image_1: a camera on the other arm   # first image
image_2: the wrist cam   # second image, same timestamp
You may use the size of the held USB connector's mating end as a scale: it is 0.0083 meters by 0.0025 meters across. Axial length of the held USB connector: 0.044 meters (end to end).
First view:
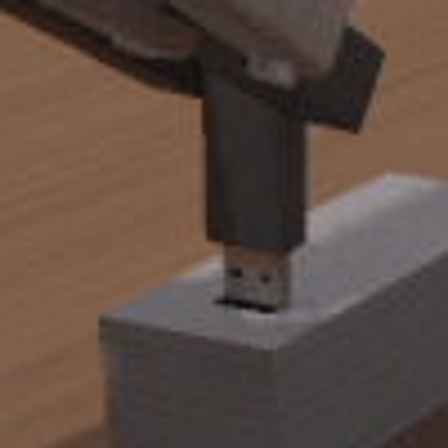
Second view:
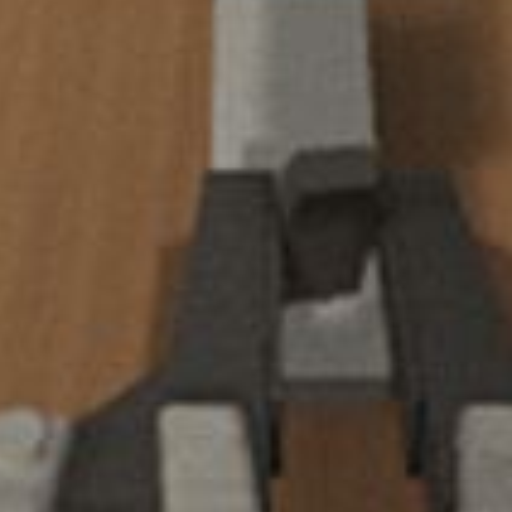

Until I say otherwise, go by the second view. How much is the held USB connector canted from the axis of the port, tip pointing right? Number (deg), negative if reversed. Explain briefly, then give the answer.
Tip at (316, 293)
30 mm back along its center line: (327, 214)
If it were straight, that would be at (313, 214)
The difference has a component of 14.2 px right
At about 9.03 px/mm, that's 14.2 / 9.03 = 1.6 mm
Its top leans asin(1.6 / 30) = 3° that way, so its tip points left
Answer: -3
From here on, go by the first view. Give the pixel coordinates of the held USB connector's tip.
(257, 299)
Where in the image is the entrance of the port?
(247, 305)
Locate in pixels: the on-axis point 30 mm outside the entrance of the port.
(231, 51)
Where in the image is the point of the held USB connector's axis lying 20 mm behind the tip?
(254, 133)
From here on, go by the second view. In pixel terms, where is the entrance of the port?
(304, 293)
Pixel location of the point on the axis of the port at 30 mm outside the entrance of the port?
(298, 216)
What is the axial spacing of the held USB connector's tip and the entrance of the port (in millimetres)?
1.1 mm
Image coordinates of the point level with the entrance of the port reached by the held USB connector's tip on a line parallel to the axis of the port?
(316, 295)
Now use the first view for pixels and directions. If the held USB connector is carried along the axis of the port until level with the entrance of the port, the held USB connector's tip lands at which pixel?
(257, 308)
